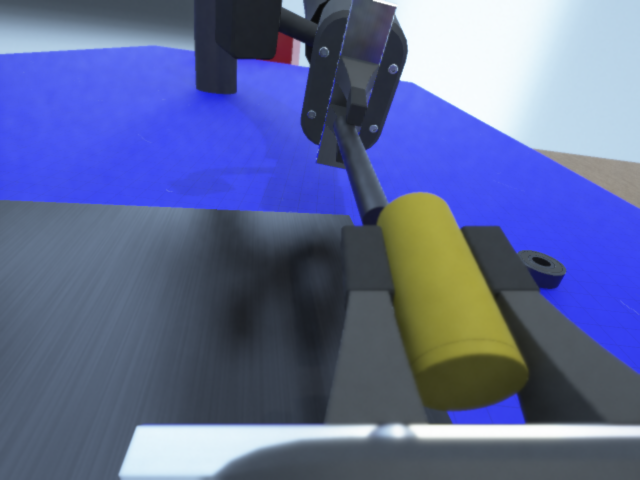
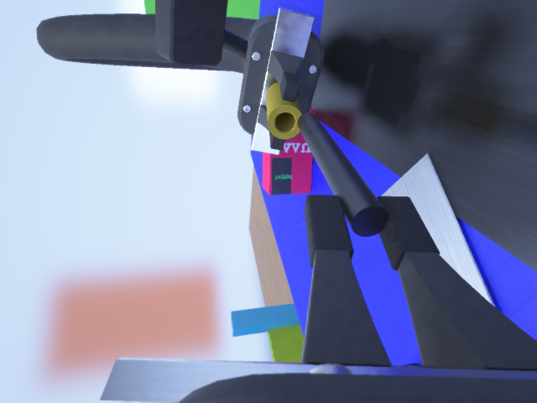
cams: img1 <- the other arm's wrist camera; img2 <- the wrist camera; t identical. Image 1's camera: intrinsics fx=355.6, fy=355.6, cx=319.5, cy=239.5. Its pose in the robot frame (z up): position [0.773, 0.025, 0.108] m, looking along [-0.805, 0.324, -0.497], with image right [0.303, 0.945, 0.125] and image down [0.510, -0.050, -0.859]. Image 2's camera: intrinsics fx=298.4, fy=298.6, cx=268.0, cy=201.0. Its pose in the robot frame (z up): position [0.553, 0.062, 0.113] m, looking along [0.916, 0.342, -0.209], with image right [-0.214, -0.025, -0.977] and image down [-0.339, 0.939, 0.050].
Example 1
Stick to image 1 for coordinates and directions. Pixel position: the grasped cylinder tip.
(378, 220)
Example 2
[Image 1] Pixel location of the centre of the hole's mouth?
(413, 223)
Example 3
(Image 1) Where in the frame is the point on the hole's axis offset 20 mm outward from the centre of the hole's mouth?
(400, 182)
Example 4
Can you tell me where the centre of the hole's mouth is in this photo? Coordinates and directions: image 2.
(285, 122)
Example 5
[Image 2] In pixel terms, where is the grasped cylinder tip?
(307, 122)
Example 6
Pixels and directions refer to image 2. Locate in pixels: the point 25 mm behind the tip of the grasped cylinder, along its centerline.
(319, 142)
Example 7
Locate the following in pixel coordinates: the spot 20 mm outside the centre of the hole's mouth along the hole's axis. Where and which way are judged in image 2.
(288, 139)
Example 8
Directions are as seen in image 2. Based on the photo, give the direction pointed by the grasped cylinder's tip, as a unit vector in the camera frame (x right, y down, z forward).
[-0.09, -0.54, 0.84]
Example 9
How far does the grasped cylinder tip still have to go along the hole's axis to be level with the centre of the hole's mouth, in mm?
12.0 mm
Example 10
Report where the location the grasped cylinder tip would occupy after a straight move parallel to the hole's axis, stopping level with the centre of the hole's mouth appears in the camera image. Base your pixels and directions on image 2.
(304, 113)
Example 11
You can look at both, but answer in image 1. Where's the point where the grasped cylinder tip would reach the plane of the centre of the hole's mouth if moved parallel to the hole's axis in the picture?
(383, 247)
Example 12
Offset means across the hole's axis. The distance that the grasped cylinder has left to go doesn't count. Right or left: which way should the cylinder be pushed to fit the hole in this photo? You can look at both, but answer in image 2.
It should be pushed to the left.
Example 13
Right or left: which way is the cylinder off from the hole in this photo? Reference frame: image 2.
It's off to the right.
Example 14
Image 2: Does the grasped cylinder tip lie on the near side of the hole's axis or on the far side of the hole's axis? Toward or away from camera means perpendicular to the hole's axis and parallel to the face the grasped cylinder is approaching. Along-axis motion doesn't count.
Near side
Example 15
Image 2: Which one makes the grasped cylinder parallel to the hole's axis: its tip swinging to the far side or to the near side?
Near side
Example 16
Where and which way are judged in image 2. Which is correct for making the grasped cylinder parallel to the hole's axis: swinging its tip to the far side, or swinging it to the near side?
Near side
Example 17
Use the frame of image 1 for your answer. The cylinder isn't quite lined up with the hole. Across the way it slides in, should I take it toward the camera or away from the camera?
toward
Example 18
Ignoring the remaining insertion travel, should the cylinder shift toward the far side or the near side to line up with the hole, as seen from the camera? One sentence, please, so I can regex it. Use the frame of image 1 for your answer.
It should shift toward the near side.
